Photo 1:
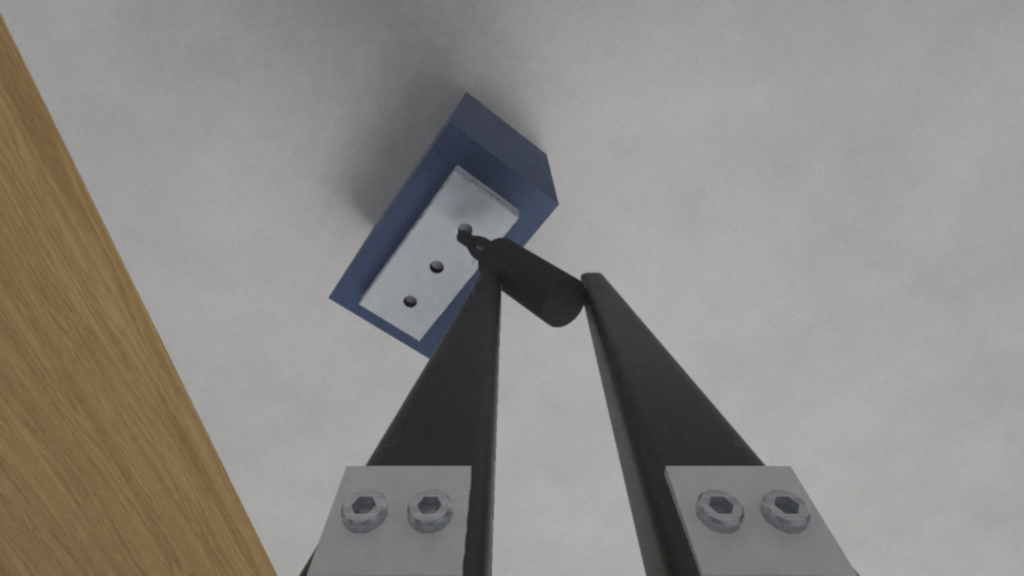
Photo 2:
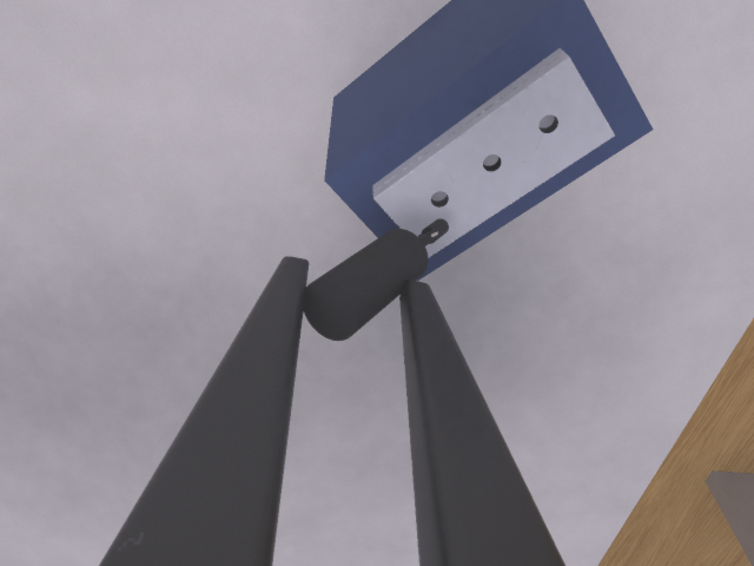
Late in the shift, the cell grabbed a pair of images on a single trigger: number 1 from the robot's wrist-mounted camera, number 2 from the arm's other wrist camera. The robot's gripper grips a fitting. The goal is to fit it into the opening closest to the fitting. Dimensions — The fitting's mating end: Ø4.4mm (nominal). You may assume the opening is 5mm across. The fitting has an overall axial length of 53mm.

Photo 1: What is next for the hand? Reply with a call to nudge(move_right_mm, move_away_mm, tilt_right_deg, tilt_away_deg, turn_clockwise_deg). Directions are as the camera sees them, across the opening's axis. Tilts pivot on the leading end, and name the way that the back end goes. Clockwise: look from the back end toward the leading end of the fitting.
nudge(0.5, 2.2, -32, 9, 0)
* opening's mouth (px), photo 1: (465, 230)
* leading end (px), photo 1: (462, 236)
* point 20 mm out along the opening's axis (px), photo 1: (460, 253)
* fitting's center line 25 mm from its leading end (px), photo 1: (503, 263)
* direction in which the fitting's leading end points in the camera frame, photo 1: [-0.54, -0.38, 0.75]
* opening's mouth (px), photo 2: (439, 199)
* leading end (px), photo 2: (441, 226)
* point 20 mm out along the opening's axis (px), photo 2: (448, 236)
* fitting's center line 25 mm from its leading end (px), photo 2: (396, 259)
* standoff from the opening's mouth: 11 mm
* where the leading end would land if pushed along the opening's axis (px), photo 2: (437, 206)
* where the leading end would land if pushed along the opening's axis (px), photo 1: (465, 224)
